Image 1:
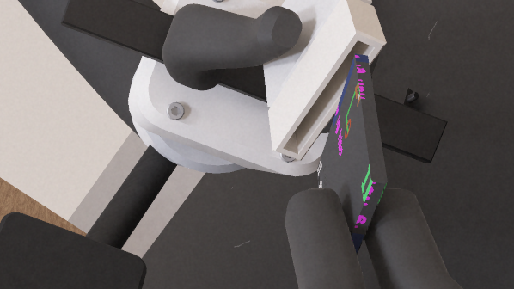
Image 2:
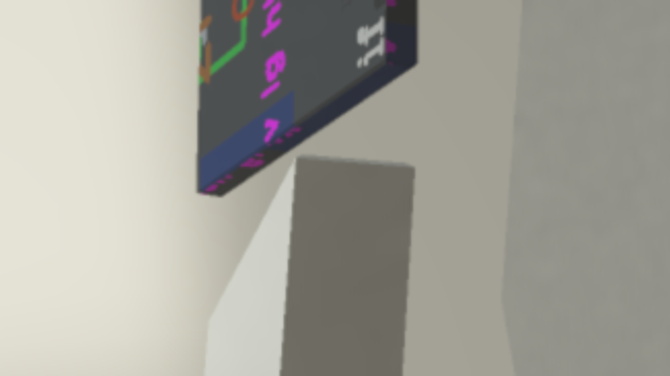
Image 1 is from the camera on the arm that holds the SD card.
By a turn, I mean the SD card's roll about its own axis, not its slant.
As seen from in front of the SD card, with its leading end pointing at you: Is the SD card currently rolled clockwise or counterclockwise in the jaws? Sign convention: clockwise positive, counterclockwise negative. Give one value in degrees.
-5

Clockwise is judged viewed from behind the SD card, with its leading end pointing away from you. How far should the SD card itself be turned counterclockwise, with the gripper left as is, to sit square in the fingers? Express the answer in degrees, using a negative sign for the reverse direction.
5

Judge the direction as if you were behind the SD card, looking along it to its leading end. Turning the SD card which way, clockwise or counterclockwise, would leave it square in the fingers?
Counterclockwise

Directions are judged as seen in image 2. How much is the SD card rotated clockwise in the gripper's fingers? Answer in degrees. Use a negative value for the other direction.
-5
